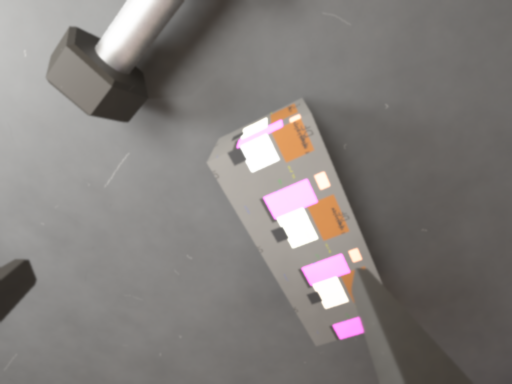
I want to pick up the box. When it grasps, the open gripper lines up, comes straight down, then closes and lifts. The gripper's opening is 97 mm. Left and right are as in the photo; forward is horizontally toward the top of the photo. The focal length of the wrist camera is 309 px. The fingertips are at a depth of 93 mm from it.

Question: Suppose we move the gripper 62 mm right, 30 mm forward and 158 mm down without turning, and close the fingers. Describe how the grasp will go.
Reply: A finger catches its edge, and pushes it aside.

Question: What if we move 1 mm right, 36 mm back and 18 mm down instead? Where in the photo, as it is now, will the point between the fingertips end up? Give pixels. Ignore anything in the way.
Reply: [210, 313]

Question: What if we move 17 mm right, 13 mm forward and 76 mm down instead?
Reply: [256, 152]

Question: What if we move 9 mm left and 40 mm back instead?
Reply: [174, 360]

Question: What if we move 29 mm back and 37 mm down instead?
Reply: [215, 269]
